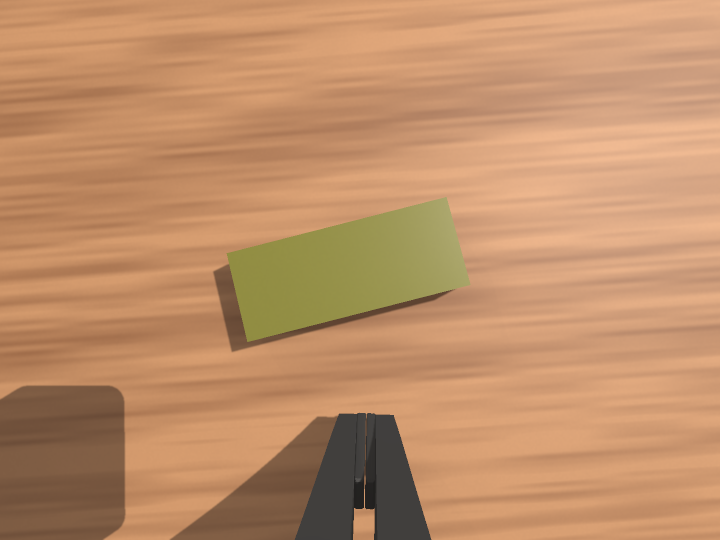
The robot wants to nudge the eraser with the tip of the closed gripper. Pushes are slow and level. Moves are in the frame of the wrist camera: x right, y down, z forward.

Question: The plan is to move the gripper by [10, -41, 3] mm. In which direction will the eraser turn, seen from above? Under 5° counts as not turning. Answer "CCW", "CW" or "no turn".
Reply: CCW

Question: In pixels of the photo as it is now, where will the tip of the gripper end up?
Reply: [406, 258]

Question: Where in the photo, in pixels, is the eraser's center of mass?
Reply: [348, 270]

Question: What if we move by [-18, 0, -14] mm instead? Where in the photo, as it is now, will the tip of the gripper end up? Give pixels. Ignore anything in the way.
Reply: [284, 447]
